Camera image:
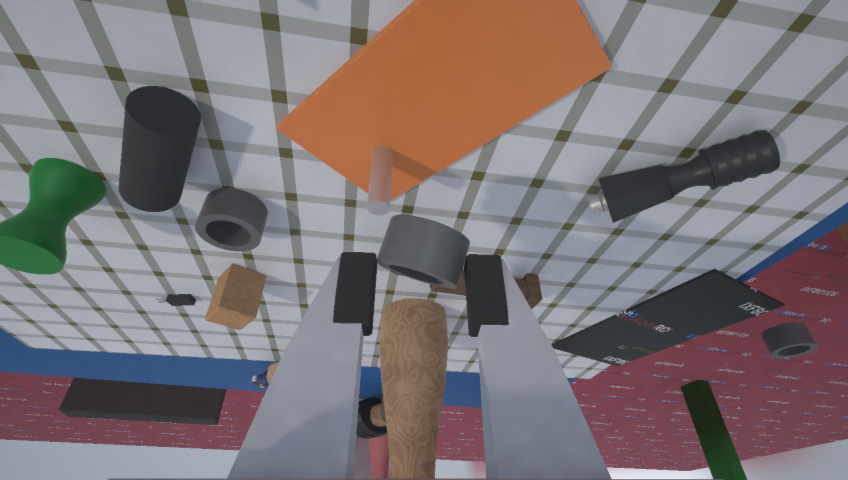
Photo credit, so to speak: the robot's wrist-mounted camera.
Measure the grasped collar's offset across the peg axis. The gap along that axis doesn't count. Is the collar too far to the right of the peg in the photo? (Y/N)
Y
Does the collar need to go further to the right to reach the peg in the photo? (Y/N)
N
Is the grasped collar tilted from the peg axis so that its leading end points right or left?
Right
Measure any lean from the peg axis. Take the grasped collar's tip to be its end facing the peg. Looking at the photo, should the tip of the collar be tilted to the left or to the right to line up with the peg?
To the left.
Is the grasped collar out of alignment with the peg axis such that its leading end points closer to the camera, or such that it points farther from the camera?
Closer
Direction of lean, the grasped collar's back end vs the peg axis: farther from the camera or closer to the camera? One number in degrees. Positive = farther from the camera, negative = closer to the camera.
+24
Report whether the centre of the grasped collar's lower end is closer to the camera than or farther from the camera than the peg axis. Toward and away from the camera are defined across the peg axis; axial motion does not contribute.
Closer
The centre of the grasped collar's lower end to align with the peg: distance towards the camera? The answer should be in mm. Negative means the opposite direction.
-3.2
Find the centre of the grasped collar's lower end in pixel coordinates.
(430, 230)
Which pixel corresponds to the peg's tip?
(378, 208)
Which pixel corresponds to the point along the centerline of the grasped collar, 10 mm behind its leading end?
(419, 264)
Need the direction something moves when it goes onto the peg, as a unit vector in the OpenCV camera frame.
[0.00, -0.81, 0.59]
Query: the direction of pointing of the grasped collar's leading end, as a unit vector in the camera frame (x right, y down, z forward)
[0.30, -0.93, 0.21]
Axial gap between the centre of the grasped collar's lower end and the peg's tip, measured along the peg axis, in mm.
10.4 mm
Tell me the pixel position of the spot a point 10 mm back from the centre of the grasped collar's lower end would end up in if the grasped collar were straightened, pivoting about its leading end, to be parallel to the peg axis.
(430, 260)
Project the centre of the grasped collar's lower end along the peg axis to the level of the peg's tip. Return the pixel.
(429, 202)
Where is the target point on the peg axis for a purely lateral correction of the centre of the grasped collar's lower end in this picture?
(376, 235)
